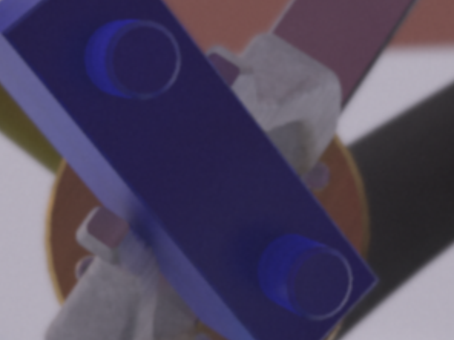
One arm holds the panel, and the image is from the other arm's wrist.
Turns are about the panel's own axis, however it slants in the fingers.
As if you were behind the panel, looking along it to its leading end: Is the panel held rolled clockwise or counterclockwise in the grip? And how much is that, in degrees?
counterclockwise, 13°
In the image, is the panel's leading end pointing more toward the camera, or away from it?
toward
